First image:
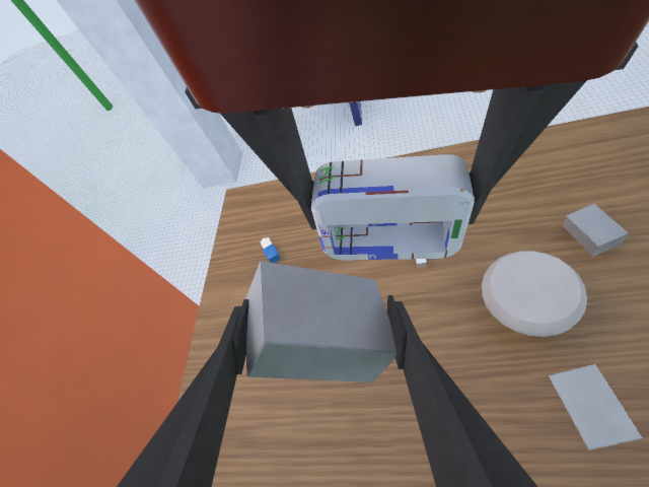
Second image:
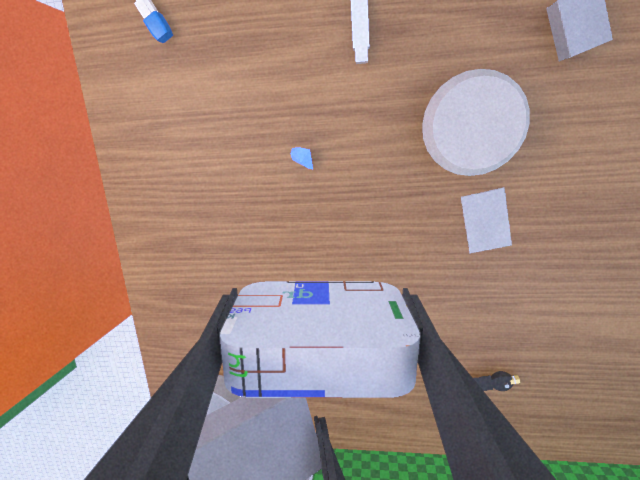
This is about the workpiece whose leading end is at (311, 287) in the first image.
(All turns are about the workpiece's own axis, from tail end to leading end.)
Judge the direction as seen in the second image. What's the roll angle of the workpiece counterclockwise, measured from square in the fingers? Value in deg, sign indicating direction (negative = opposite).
22

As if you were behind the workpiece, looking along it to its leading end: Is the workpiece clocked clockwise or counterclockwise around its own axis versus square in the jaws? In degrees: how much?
22 deg clockwise

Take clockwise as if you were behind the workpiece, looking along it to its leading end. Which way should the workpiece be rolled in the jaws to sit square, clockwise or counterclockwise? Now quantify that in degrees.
22 deg counterclockwise
